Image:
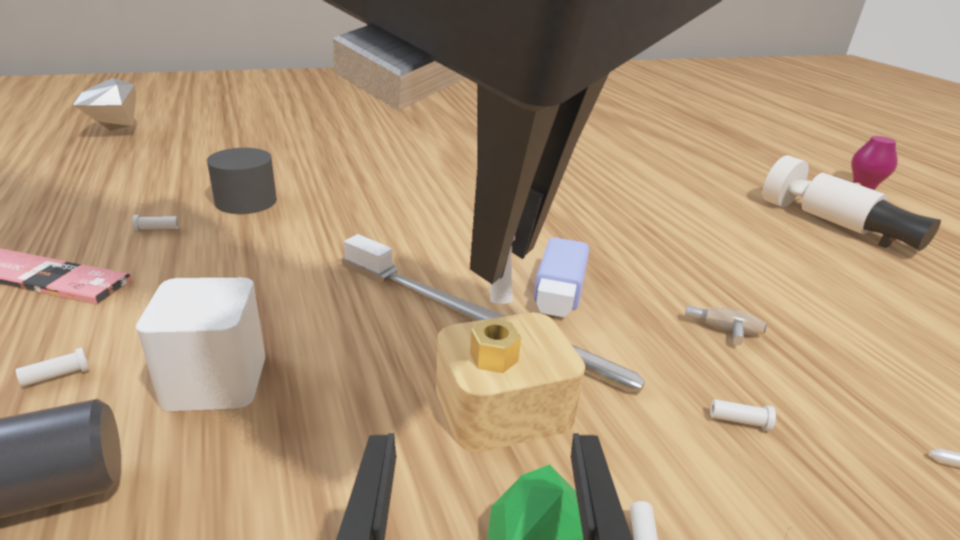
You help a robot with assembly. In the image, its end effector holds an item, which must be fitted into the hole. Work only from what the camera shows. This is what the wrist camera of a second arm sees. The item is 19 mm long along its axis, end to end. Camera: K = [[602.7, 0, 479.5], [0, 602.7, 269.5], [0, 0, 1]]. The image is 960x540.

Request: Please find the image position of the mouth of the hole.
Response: [496, 332]

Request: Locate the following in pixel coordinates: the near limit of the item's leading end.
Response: [501, 303]

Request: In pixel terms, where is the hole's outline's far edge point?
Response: [497, 324]

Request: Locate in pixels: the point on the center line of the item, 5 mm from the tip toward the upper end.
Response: [501, 282]

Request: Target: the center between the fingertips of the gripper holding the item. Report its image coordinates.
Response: [501, 261]

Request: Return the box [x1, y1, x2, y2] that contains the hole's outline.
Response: [483, 324, 509, 339]

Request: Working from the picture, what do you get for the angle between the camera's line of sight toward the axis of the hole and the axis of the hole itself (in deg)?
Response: 53

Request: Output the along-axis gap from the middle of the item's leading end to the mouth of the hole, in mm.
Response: 20.6

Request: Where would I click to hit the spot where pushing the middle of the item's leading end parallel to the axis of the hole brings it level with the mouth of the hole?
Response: [496, 357]

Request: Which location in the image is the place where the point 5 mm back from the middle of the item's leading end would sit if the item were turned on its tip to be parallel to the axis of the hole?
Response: [503, 285]

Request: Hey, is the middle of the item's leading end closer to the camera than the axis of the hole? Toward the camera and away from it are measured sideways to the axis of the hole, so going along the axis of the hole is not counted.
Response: yes

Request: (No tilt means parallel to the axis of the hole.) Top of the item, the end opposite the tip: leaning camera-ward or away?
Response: Away

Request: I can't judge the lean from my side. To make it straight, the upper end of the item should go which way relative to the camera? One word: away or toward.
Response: toward
